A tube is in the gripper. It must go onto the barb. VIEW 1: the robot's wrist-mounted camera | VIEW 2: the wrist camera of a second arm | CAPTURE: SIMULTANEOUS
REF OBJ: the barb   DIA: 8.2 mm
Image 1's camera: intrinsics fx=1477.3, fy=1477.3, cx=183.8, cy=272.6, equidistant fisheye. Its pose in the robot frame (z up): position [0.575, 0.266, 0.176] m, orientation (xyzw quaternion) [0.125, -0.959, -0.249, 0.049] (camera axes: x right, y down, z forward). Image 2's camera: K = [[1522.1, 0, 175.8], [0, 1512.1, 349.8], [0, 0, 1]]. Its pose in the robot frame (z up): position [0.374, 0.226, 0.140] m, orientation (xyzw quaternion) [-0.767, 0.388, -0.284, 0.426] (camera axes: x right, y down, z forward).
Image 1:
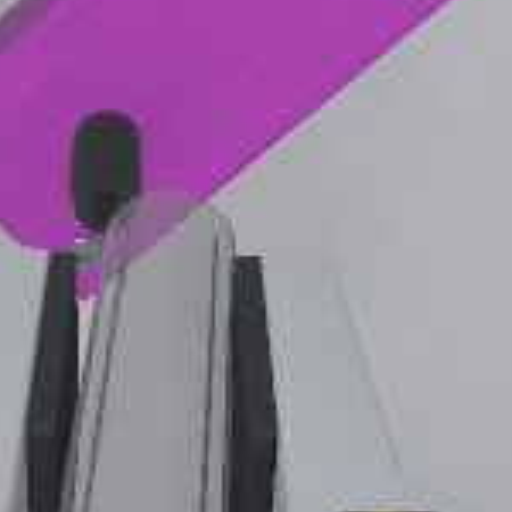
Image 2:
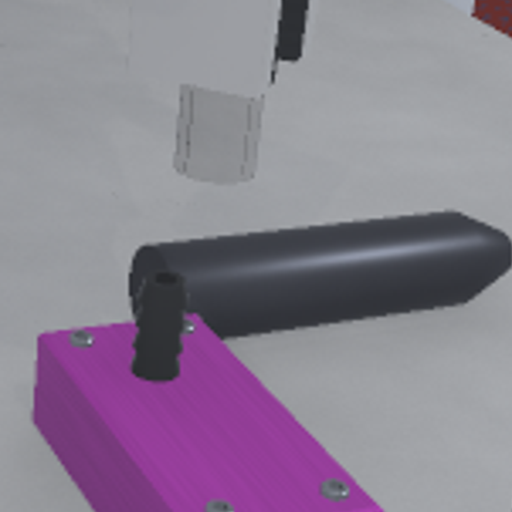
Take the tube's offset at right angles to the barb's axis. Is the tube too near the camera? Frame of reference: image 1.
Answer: Yes

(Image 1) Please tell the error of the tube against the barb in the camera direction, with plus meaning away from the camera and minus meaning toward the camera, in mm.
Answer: -7.3 mm

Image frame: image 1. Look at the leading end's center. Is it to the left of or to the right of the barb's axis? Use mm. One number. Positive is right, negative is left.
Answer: 6.5

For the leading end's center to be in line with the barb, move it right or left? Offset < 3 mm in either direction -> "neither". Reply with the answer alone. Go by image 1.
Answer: Left

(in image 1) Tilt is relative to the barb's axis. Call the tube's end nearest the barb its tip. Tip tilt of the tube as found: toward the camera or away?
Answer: As found, the tip is tilted 2° toward the camera.

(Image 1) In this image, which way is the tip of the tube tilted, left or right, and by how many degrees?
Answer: Right, 4 degrees

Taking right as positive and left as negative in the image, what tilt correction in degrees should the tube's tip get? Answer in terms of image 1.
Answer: -4°
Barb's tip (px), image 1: (104, 207)
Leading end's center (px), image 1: (170, 245)
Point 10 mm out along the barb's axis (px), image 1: (102, 252)
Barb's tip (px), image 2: (165, 278)
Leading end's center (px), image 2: (214, 171)
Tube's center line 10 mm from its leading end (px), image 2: (221, 105)
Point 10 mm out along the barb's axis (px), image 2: (172, 221)
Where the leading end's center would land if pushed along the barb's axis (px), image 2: (197, 305)
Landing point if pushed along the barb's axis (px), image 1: (165, 144)

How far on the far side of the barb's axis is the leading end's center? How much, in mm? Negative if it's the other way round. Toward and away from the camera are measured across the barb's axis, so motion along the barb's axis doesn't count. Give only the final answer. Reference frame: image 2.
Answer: -8.1

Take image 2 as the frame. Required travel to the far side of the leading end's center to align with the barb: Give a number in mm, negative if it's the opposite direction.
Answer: 8.1
